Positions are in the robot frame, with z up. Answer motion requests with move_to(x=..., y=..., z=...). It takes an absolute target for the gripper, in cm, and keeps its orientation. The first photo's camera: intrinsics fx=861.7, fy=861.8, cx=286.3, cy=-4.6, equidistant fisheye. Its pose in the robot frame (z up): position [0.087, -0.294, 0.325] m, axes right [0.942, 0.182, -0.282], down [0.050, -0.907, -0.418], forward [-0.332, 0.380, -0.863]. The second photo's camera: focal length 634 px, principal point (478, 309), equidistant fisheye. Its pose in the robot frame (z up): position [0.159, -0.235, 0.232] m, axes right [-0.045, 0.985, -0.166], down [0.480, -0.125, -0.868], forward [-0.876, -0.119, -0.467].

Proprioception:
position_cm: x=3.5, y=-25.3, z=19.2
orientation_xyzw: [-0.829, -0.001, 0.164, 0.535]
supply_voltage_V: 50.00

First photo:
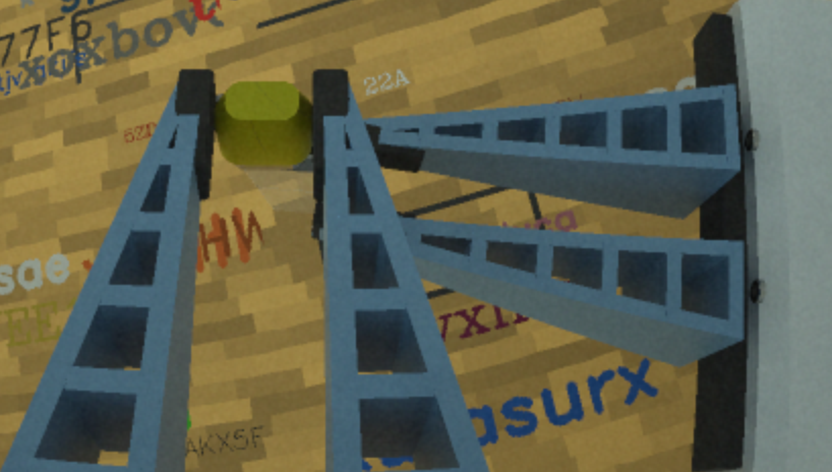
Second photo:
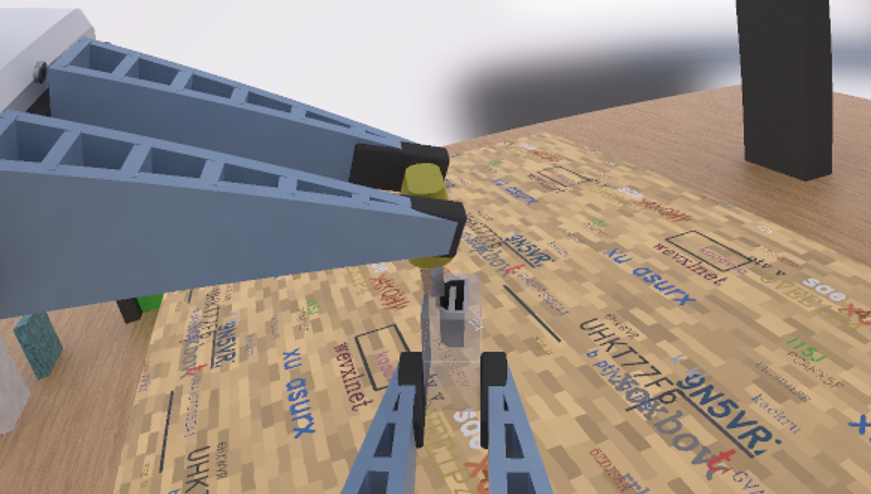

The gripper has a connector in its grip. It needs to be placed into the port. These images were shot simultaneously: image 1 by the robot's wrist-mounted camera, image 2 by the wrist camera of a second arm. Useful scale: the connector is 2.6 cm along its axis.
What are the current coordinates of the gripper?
x=3.5, y=-25.3, z=19.2
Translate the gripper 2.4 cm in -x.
move_to(x=1.1, y=-25.3, z=19.2)
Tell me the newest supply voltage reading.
50.00 V
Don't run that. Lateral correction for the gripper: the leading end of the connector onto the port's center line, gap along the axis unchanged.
move_to(x=4.0, y=-24.8, z=19.1)
